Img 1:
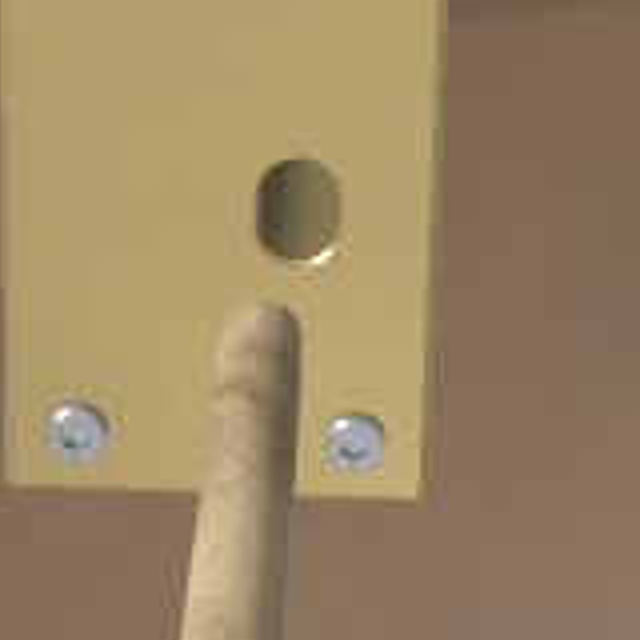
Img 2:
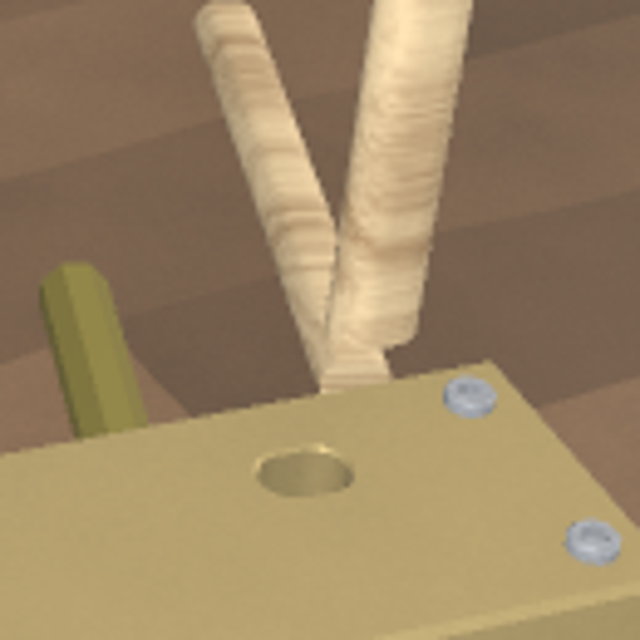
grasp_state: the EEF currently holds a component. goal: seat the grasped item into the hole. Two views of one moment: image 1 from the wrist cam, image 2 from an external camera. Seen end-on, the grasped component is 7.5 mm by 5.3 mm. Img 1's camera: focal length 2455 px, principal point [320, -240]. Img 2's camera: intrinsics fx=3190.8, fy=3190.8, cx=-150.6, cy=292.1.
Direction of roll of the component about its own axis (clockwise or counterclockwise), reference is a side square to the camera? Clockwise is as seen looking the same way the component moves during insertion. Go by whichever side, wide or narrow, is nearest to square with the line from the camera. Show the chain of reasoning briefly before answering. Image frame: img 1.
Across its leading end, its midline runs from [221, 351] to [302, 352]
Square to the camera, that would run from [221, 348] to [302, 356]
So it's rolled about 6° counterclockwise
=> Counterclockwise
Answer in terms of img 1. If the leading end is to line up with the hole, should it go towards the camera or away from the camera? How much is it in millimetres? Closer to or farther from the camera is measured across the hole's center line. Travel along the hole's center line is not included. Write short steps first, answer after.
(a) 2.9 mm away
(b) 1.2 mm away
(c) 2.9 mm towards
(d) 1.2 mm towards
Img 1: leading end at [261, 352], hole at [298, 212]
Img 2: leading end at [369, 328], hole at [304, 471]
Let g be the gap along the axis, d the offset away from img 1's camera, and s the offset to the right in img 1
s ≈ -1.6 mm
In img 1 it looks 9.1 mm out along the axis: 0.43 g + 0.9 d + 0.01 s = 9.1
In img 2 it looks 12.0 mm out along the axis: 0.8 g + 0.28 d + 0.53 s = 12.0
Solving: g = 15.0 mm, d = 2.9 mm
=> c
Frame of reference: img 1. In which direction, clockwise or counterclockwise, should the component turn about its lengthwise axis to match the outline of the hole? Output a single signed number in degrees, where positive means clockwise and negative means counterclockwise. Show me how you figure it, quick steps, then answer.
Across its leading end, its midline runs from [221, 351] to [302, 352]
Matched to the hole, that would run from [221, 350] to [302, 353]
So it's rolled about 2° counterclockwise
=> 2
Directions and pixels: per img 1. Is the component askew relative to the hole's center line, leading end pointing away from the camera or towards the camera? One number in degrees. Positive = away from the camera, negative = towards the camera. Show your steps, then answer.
Leading end at [261, 352]
30 mm back along its center line: [234, 629]
If it were straight, that would be at [234, 629]
The difference has a component of 0.0 px away from the camera
At about 16.26 px/mm, that's 0.0 / 16.26 = 0.0 mm
Its rear end leans asin(0.0 / 30) = 0° that way
=> 0
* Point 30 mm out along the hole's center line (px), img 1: [280, 435]
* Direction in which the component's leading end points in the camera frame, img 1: [0.03, -0.26, 0.96]
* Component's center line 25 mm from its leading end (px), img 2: [414, 55]
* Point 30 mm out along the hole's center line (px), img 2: [352, 162]
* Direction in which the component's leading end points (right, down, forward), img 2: [-0.04, 0.82, 0.57]
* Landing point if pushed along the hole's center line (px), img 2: [345, 478]
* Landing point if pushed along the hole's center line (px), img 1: [272, 247]
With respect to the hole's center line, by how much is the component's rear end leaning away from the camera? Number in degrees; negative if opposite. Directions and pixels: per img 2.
0
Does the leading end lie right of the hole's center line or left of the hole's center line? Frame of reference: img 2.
Right
